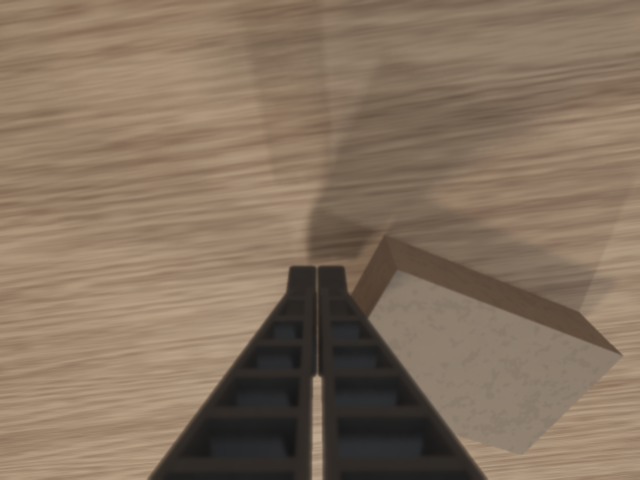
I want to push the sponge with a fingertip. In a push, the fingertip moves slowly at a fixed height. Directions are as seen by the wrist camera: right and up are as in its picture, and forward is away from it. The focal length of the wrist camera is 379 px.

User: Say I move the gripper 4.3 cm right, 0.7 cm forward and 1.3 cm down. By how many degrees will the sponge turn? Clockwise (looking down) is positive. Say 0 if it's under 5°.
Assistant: 9

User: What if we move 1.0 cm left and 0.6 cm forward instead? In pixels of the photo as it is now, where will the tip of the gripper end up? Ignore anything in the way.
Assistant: (289, 287)

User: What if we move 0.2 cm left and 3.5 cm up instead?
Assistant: (312, 188)
